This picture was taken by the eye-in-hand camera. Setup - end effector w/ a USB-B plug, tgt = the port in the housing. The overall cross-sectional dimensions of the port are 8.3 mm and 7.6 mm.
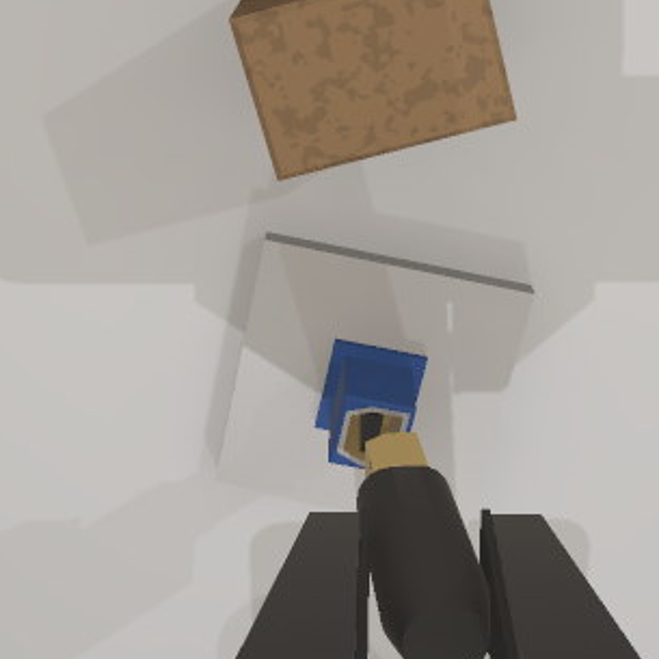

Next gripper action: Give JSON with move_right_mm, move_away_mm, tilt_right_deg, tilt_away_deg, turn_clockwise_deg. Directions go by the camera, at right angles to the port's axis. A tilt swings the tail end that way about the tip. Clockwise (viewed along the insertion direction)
{"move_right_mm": -2.6, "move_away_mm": -1.3, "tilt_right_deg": -6, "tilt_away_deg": 5, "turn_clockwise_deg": 12}
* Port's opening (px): x=372, y=437
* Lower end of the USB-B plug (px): x=390, y=457
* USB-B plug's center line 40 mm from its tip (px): x=441, y=626
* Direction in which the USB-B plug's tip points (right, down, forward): [-0.11, -0.23, 0.97]
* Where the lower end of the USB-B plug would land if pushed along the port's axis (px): x=389, y=444
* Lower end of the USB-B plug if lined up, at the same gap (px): x=372, y=450
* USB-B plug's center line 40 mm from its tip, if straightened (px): x=402, y=653
